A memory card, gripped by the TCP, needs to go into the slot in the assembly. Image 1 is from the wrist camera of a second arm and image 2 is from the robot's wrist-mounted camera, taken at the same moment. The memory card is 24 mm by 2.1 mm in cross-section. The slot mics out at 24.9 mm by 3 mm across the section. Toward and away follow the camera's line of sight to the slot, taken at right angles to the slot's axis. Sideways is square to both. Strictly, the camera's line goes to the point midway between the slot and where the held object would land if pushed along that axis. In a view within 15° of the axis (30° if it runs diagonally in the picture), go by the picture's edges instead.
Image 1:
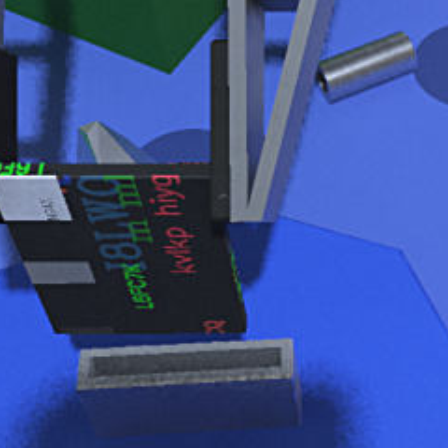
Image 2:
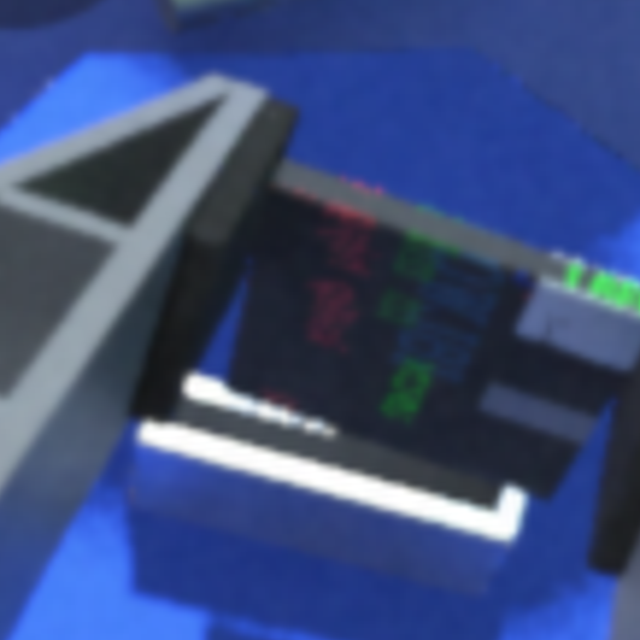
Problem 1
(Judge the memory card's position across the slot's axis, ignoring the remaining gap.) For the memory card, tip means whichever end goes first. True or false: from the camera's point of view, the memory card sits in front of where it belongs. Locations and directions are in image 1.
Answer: False
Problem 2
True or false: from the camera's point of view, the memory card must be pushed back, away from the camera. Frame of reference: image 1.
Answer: False
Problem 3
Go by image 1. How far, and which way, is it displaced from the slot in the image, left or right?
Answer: 2.6 mm left
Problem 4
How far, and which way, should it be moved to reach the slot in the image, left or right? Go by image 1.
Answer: 2.6 mm right
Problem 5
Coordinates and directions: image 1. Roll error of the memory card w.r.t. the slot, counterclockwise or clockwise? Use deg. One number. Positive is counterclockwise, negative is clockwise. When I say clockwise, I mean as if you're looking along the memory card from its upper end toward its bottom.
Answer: -3.2
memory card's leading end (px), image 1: (152,327)
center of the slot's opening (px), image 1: (185,361)
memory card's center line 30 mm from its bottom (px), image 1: (104,180)
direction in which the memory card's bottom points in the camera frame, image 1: [-0.03, 0.60, 0.80]
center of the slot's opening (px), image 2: (340,454)
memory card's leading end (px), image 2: (392,436)
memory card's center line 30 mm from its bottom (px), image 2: (466,254)
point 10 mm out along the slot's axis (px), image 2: (358,403)
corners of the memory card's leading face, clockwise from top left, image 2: (233,368), (557,477), (549,503), (222,394)
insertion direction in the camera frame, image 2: [-0.33, 0.44, 0.83]
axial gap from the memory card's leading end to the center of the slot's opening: 7.6 mm
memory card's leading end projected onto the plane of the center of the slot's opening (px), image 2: (377,474)
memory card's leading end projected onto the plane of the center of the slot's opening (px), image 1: (162,358)
